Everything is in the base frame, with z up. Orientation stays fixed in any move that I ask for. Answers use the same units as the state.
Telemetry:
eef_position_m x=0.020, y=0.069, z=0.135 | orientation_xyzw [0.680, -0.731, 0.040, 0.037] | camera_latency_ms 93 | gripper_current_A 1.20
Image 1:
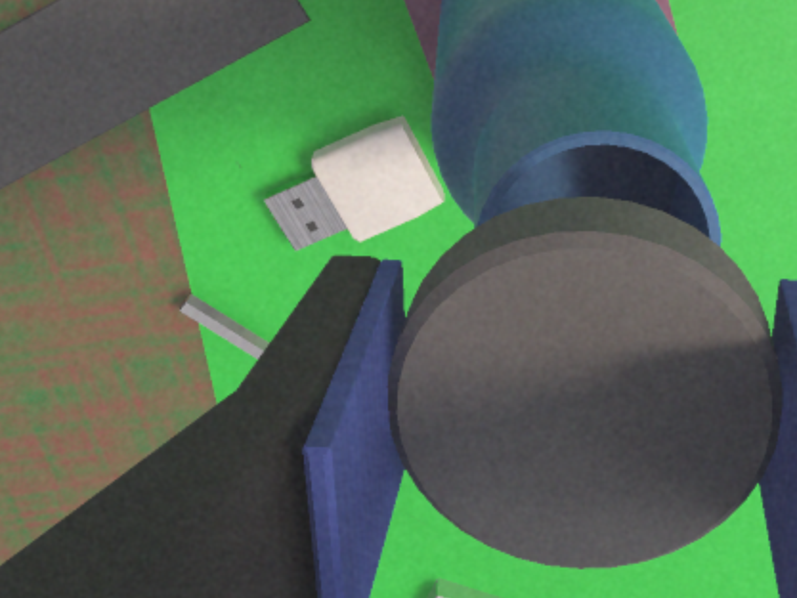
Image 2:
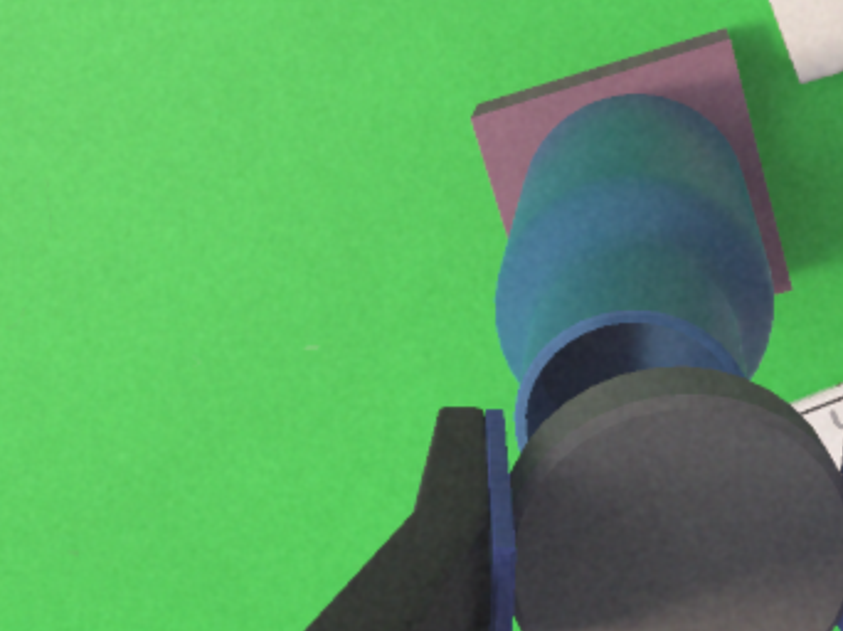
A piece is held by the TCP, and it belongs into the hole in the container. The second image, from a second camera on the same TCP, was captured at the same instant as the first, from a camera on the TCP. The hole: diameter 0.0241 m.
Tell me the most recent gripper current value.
1.20 A
